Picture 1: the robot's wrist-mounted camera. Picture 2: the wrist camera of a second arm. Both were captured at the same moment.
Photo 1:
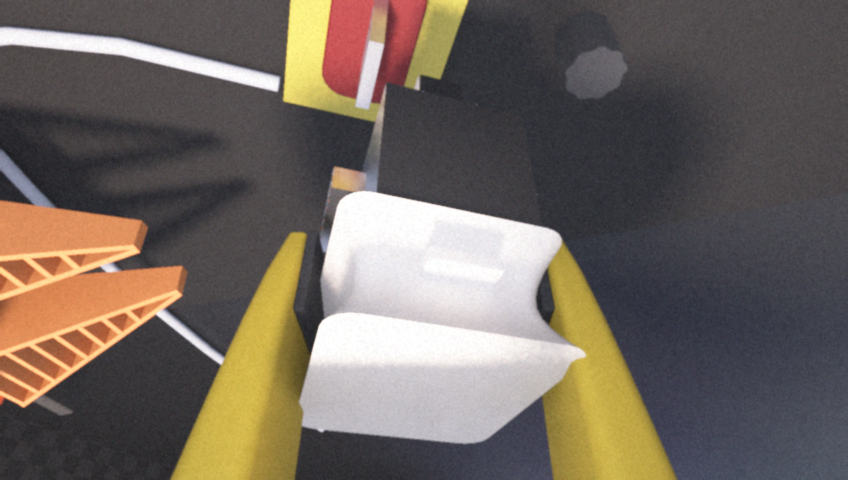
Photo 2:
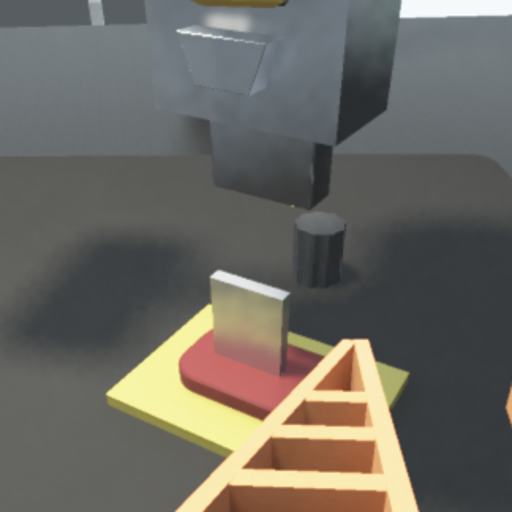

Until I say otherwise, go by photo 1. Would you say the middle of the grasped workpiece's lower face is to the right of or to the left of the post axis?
Right
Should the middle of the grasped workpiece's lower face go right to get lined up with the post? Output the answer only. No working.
No
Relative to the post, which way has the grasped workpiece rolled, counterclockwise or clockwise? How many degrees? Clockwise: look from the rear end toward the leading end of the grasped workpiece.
Clockwise, 0.7°
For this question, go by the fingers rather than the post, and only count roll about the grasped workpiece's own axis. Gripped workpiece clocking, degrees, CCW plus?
-16.4°
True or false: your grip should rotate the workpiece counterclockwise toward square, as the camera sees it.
True
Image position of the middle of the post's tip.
[368, 77]
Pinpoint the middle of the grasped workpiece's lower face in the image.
[424, 125]
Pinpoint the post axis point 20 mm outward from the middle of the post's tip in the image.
[363, 121]
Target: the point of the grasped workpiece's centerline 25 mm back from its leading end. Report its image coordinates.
[423, 193]
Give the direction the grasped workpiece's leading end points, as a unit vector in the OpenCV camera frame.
[0.01, -0.78, 0.62]
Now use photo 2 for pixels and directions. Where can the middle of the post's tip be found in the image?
[249, 284]
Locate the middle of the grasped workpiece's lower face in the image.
[270, 190]
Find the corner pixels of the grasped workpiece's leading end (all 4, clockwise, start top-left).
[211, 185], [234, 171], [329, 195], [310, 211]
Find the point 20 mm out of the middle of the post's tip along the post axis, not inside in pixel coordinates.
[249, 214]
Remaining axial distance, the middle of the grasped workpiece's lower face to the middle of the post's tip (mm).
20 mm
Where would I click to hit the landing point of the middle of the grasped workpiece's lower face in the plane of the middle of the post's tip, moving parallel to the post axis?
[268, 256]
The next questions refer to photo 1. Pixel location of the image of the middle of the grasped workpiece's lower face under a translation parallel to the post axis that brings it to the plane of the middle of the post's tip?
[424, 81]
